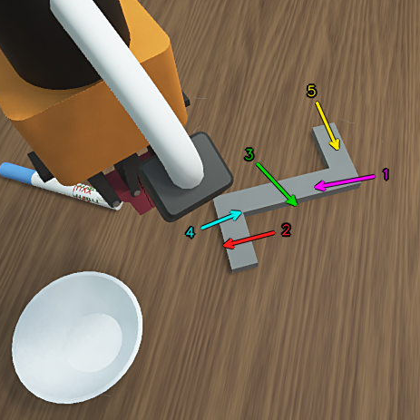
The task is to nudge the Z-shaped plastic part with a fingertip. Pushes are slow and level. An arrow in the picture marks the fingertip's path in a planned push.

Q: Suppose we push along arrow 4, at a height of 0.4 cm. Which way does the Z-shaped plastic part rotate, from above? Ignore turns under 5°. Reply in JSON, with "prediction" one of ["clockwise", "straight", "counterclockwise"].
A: {"prediction": "straight"}
